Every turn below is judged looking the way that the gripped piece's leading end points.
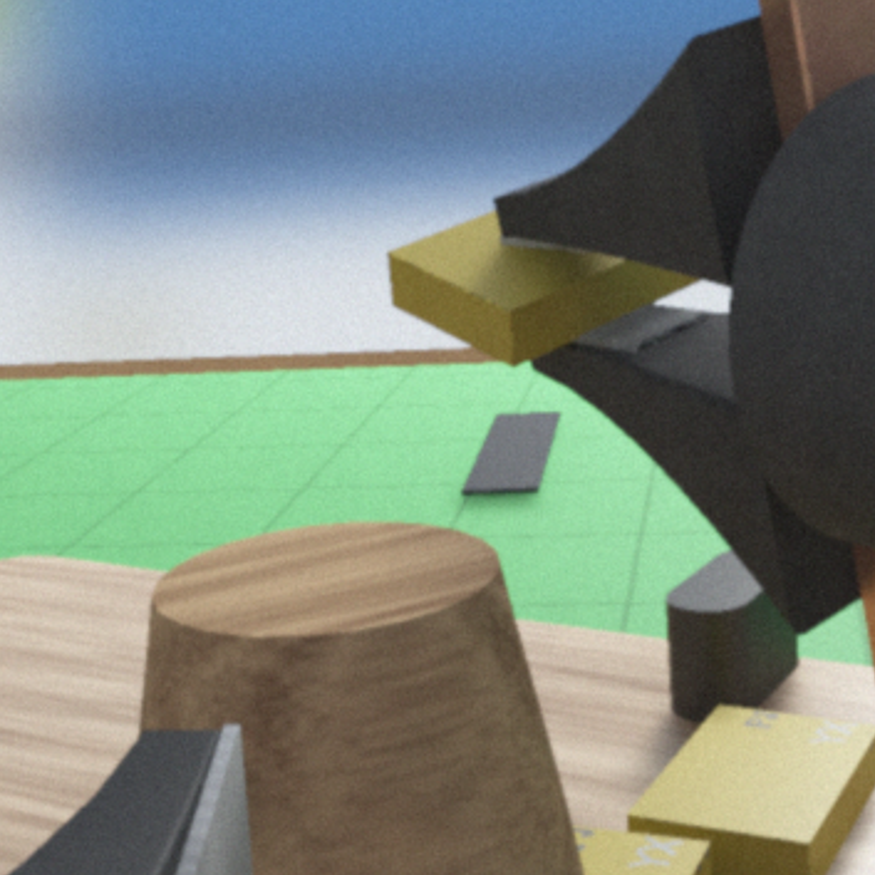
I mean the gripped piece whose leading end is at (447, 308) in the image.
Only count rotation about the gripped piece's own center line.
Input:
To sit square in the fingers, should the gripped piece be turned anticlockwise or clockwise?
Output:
Clockwise
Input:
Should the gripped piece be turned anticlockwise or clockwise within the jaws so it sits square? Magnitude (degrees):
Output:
15° clockwise
